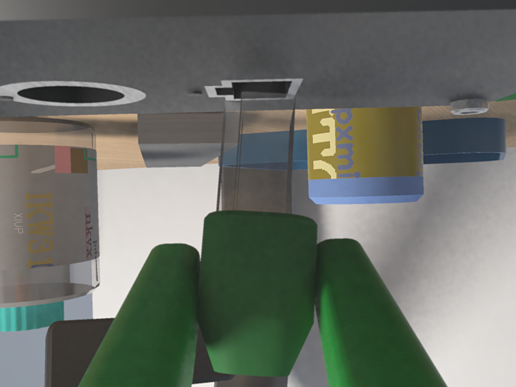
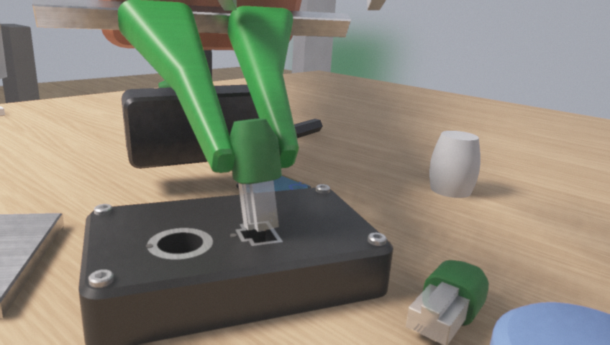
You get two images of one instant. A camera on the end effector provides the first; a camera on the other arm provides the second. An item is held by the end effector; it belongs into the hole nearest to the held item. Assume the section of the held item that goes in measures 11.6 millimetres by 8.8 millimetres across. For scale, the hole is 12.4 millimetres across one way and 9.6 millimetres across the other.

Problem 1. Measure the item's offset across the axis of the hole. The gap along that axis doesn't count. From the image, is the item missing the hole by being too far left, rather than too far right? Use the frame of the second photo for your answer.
No

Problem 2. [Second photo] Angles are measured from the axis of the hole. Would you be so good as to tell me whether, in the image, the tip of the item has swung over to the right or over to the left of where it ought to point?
It has swung 8.7° over to the right.

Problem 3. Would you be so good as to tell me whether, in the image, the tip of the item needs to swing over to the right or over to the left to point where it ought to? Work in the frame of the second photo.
It needs to swing 8.7° over to the left.

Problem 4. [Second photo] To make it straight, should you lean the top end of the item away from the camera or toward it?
toward

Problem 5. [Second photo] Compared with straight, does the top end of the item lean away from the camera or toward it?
away

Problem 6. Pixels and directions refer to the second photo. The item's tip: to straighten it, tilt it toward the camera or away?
Away, by 10.3°.
